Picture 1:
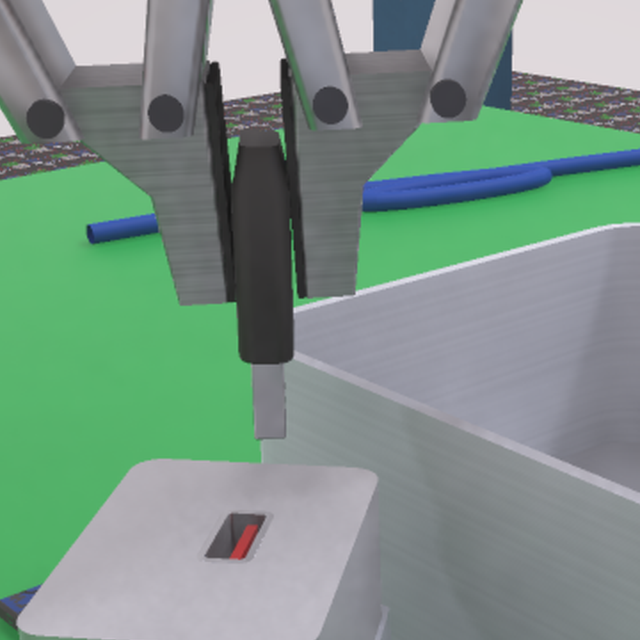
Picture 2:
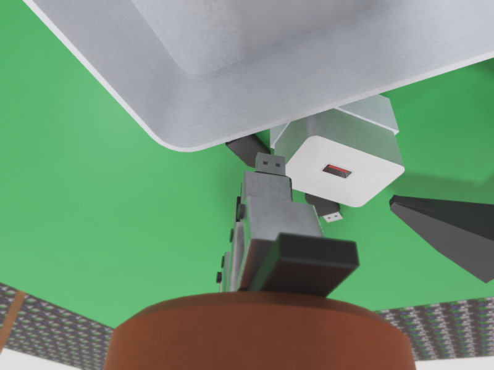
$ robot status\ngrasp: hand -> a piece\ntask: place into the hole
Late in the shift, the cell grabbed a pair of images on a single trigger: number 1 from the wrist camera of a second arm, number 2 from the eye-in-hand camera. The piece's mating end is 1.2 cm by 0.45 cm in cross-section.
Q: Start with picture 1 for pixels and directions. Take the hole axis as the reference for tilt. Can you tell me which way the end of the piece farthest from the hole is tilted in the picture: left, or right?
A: Right

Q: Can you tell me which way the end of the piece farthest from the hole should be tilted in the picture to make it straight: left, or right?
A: Left

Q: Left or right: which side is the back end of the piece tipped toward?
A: Right

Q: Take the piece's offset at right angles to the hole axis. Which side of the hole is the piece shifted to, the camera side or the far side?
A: The far side, 31.5 mm.

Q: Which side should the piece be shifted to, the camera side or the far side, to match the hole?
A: The camera side, 31.5 mm.

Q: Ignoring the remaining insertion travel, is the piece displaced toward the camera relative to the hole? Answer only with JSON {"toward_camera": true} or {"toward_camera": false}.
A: {"toward_camera": false}

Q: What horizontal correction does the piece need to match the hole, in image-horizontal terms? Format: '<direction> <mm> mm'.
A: left 5.8 mm

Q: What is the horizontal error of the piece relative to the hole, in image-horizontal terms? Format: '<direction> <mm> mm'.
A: right 5.8 mm

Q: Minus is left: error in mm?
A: 5.8 mm

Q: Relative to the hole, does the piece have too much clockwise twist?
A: No.

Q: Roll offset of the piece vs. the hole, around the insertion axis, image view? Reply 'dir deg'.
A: ccw 12
